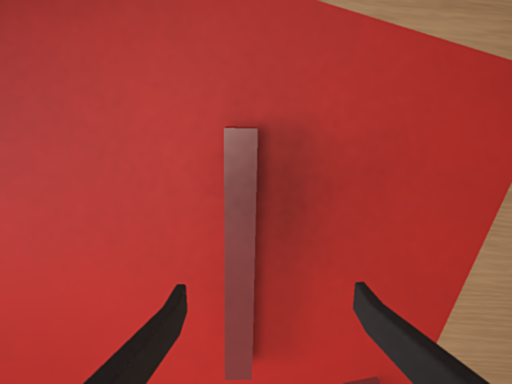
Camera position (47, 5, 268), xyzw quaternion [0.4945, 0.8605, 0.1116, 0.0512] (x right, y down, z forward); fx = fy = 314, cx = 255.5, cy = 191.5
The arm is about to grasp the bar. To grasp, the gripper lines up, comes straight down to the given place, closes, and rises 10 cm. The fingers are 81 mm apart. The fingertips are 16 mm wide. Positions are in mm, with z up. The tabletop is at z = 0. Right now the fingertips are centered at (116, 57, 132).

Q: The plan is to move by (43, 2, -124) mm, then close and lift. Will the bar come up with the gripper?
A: Yes

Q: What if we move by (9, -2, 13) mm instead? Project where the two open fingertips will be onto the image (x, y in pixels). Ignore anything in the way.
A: (167, 328) and (347, 325)

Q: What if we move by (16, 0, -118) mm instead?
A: (204, 234) and (298, 233)

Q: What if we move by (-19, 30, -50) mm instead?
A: (258, 251) and (383, 250)

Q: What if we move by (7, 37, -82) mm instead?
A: (247, 264) and (353, 263)

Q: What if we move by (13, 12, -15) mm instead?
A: (201, 310) and (350, 308)

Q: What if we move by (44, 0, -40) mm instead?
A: (166, 316) and (294, 314)

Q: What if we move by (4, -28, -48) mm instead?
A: (158, 239) and (289, 237)

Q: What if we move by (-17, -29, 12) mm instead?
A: (138, 255) and (330, 253)
